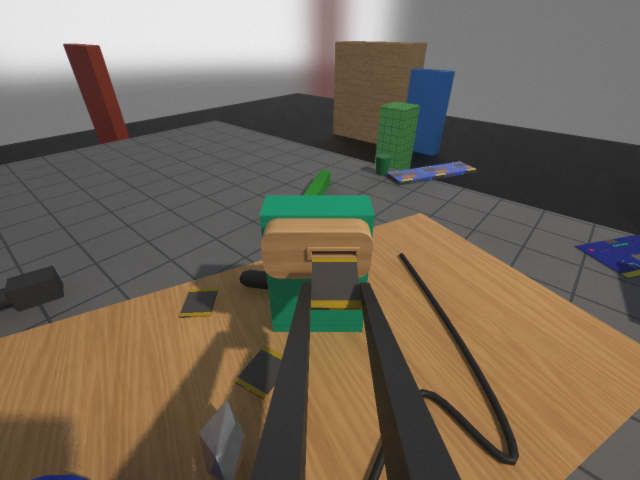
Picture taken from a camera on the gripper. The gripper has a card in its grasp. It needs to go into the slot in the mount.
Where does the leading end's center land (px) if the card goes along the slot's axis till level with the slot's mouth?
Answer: (333, 250)
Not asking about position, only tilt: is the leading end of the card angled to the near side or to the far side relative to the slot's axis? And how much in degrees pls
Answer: Near side, 10 degrees
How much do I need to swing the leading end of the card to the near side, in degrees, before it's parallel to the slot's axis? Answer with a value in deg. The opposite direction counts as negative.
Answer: -10
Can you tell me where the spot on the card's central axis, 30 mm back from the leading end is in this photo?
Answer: (335, 305)
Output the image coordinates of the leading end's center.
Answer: (334, 259)
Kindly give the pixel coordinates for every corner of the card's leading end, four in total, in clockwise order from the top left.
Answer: (312, 257), (356, 257), (356, 260), (312, 260)
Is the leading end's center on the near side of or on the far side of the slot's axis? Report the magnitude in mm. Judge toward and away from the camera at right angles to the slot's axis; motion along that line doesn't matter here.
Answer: Near side, 2 mm
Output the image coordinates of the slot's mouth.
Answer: (333, 254)
